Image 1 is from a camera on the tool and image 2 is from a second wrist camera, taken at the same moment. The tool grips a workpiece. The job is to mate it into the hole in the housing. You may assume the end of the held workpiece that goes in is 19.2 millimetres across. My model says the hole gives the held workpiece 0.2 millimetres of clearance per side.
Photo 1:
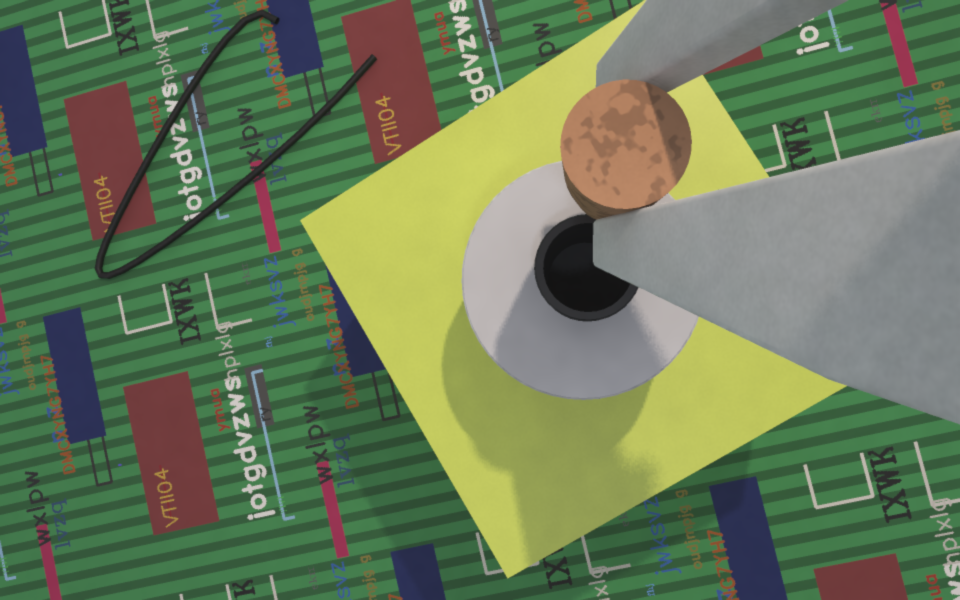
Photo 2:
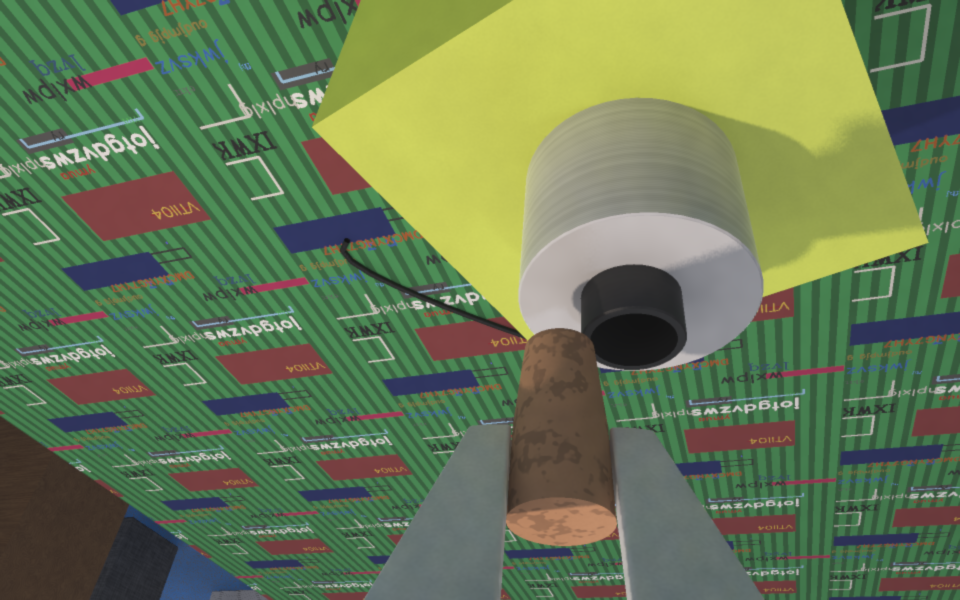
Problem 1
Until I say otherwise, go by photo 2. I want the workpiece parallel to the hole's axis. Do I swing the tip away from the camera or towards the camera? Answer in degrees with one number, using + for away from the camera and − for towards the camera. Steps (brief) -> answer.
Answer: If it were straight, the workpiece would be seen about 53° from end-on
It's seen about 52° from end-on
Its tail end leans 53 - 52 = 1° towards the camera, so its tip points away from the camera
Final answer: -1

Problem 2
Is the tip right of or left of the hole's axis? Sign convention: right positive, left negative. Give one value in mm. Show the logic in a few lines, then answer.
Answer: Tip at (559, 349), hole at (633, 340)
Gap along the axis ≈ 6.3 mm
Pushed straight in, it lands at (559, 327)
Its miss has a component of 73.4 px left
Scale that way ≈ 4.46 px/mm
Offset = 73.4 / 4.46 = 16.5 mm
Final answer: -16.5

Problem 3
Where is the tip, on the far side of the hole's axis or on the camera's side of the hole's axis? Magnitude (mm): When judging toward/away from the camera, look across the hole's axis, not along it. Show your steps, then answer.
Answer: Tip at (559, 349), hole at (633, 340)
Gap along the axis ≈ 6.3 mm
Pushed straight in, it lands at (559, 327)
Its miss has a component of 14.5 px towards the camera
Scale that way ≈ 2.72 px/mm
Offset = 14.5 / 2.72 = 5.3 mm
Final answer: camera's side, 5.3 mm

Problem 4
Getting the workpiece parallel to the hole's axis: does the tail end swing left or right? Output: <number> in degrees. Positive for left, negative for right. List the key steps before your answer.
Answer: Tip at (559, 349)
30 mm back along its center line: (560, 472)
If it were straight, that would be at (557, 473)
The difference has a component of 3.5 px right
At about 5.18 px/mm, that's 3.5 / 5.18 = 0.7 mm
Its tail end leans asin(0.7 / 30) = 1° that way, so its tip points left
Final answer: 1
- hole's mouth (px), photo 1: (587, 267)
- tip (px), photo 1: (609, 186)
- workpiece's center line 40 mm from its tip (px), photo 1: (625, 144)
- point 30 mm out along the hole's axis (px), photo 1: (591, 254)
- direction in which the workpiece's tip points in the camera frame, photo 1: [0.11, 0.01, 0.99]
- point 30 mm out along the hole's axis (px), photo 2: (640, 458)
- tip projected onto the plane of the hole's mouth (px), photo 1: (607, 191)
